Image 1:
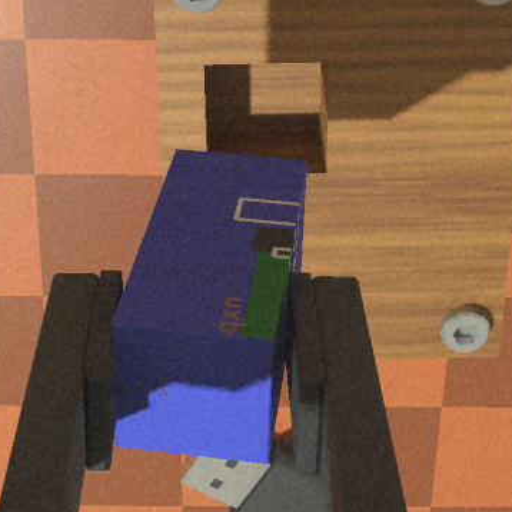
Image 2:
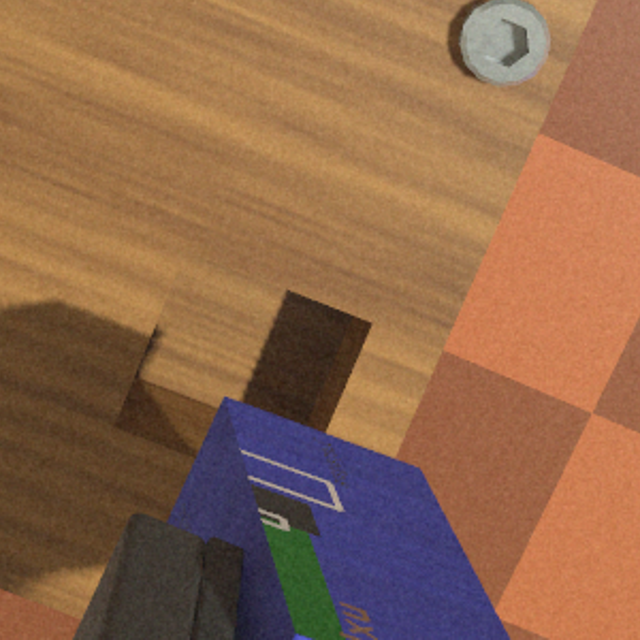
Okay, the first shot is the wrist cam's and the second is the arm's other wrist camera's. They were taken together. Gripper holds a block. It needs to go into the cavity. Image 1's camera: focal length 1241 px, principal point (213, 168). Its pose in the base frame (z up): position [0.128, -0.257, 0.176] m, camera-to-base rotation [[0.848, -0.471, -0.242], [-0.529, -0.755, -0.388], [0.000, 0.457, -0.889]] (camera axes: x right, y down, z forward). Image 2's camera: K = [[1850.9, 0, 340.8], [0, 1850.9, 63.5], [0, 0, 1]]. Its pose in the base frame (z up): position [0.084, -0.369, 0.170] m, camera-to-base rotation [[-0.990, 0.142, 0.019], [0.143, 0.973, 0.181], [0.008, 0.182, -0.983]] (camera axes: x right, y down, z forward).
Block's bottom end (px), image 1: (240, 209)
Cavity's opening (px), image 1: (266, 120)
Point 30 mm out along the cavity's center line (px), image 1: (277, 236)
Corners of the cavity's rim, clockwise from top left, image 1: (204, 64), (328, 62), (326, 173), (207, 175)
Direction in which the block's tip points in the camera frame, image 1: [0.16, -0.50, 0.85]
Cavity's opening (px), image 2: (242, 375)
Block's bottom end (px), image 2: (278, 527)
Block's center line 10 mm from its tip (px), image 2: (301, 597)
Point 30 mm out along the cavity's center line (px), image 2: (221, 538)
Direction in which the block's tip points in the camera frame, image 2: [-0.17, -0.19, 0.97]
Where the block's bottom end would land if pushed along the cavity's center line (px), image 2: (286, 396)
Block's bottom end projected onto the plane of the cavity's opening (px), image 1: (236, 118)
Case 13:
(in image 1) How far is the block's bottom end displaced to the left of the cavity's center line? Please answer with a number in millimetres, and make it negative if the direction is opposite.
4
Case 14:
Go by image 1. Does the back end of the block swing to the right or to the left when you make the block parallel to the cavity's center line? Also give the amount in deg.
Right, 9°
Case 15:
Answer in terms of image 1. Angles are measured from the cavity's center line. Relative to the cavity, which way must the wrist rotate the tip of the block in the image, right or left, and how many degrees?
Left, 9 degrees
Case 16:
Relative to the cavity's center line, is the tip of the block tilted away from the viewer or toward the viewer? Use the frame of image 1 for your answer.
Toward
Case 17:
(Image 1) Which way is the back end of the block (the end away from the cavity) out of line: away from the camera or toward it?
Away from the camera
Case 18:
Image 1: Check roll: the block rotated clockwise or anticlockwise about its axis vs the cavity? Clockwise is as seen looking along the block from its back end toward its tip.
Clockwise
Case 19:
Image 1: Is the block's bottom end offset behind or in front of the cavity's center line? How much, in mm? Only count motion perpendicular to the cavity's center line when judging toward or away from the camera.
In front, 1 mm
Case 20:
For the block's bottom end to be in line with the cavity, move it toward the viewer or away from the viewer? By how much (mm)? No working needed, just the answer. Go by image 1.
Away, 1 mm
